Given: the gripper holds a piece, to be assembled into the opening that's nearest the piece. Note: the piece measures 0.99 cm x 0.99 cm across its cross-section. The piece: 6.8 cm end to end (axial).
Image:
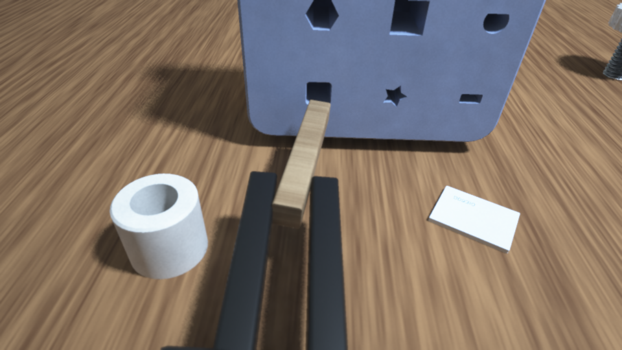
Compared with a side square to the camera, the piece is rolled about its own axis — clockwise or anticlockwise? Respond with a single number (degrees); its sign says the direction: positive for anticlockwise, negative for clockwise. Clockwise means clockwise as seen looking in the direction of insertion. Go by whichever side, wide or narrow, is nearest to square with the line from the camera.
+9.1
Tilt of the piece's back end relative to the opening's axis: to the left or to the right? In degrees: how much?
Left, 9.0°
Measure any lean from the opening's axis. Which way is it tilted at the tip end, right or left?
right
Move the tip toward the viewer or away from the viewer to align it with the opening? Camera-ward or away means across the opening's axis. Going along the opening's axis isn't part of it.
Toward
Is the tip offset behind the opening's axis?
Yes
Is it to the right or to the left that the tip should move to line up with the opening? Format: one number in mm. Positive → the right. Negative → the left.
-0.2
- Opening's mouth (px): (318, 93)
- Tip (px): (319, 110)
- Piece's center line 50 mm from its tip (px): (297, 181)
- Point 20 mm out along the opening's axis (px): (318, 116)
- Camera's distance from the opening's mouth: 18.3 cm
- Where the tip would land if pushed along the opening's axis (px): (319, 105)
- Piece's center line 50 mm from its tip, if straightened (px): (318, 182)
